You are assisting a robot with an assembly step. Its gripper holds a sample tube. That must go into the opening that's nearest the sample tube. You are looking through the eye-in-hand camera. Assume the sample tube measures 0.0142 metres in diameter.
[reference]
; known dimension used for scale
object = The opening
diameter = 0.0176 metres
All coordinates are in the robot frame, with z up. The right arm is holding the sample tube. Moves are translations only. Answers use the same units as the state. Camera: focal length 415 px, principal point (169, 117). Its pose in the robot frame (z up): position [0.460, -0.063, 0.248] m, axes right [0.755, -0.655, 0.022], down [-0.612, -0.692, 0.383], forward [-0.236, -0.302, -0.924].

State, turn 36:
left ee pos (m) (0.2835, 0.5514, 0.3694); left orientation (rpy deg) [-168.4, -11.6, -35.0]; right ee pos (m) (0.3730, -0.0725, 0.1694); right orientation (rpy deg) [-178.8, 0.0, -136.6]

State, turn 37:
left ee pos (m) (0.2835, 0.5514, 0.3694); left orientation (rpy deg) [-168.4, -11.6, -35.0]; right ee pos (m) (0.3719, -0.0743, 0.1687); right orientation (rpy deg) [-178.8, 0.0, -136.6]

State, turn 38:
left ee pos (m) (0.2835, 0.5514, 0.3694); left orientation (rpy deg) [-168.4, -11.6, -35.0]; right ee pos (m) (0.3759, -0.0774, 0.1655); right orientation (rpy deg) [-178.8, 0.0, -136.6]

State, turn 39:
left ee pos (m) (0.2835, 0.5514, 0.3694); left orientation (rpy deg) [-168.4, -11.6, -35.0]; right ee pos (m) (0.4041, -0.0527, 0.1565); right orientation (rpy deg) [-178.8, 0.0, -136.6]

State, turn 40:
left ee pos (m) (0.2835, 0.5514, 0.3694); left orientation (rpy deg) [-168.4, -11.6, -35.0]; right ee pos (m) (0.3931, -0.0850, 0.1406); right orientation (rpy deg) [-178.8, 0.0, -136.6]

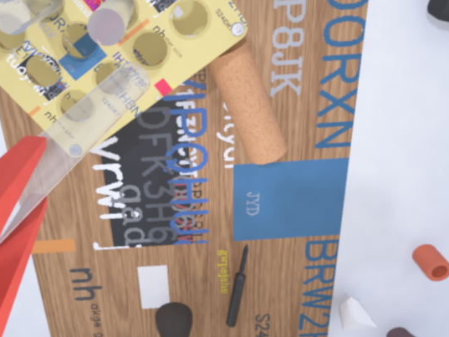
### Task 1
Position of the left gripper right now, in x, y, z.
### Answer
(0.2835, 0.5514, 0.3694)
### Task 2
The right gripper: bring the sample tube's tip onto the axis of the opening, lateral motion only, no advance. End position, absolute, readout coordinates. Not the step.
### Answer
(0.3966, -0.0885, 0.1406)
